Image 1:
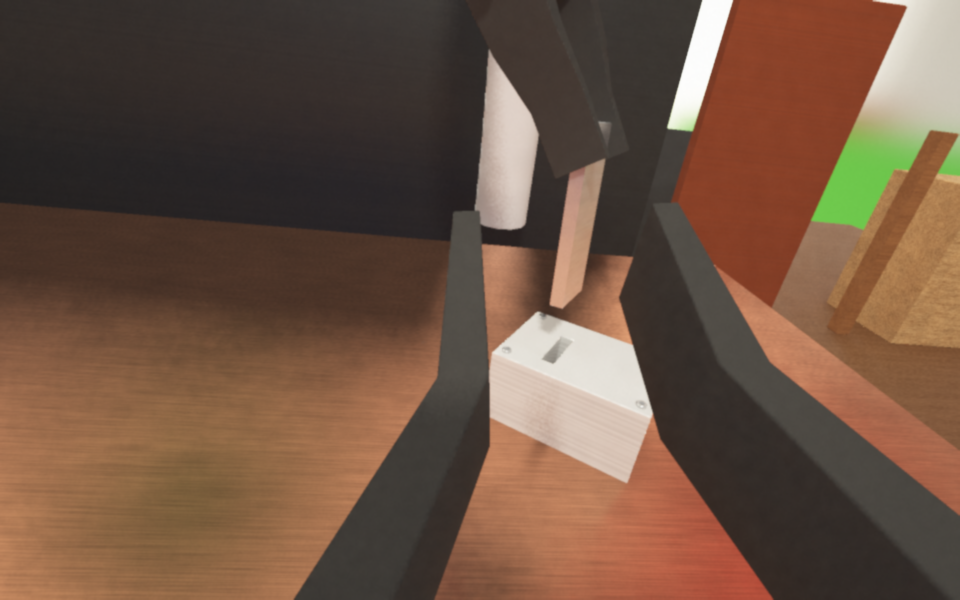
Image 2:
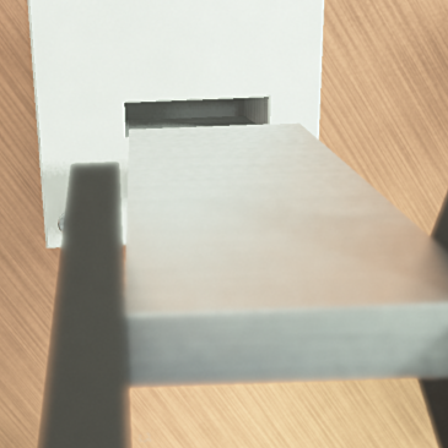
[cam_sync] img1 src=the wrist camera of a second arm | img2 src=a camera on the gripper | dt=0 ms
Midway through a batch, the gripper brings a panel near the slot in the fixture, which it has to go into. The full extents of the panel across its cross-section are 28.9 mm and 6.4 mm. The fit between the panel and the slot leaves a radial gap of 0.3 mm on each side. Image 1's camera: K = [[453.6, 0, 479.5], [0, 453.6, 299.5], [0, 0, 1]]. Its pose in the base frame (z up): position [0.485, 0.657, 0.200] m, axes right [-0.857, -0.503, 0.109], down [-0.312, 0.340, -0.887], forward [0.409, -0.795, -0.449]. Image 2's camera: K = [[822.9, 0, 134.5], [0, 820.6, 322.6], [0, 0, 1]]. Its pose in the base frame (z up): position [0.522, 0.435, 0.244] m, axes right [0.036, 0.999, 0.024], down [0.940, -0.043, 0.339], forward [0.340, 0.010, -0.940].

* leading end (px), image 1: (566, 297)
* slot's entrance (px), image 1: (557, 349)
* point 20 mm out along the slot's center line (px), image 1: (565, 316)
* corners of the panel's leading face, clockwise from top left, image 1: (549, 305), (570, 287), (581, 290), (562, 308)
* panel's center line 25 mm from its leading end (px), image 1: (574, 250)
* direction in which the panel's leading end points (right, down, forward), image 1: [-0.08, 0.91, 0.41]
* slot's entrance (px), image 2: (196, 117)
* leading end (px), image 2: (214, 144)
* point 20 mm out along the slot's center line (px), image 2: (207, 128)
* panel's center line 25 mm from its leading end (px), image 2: (230, 177)
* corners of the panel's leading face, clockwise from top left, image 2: (129, 129), (299, 123), (298, 160), (130, 166)
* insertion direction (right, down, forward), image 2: [-0.02, -0.34, 0.94]
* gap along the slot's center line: 30.6 mm
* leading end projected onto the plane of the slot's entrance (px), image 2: (197, 124)
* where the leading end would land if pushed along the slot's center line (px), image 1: (555, 348)
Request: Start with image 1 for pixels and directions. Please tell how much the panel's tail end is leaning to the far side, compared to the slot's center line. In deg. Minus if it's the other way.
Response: 2
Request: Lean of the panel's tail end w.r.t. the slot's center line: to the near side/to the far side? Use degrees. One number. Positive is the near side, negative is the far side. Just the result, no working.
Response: -2
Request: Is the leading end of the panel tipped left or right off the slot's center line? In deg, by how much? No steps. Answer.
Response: 3 degrees right
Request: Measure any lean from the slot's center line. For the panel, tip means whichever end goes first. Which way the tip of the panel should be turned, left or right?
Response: It should be turned to the left.
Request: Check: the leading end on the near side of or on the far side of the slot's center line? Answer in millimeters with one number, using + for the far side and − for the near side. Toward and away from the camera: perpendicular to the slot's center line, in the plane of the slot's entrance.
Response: 0.3
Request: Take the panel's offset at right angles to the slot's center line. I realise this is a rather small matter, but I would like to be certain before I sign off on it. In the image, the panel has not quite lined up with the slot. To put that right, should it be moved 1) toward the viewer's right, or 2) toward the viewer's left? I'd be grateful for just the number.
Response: 1
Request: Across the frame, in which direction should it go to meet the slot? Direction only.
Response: right
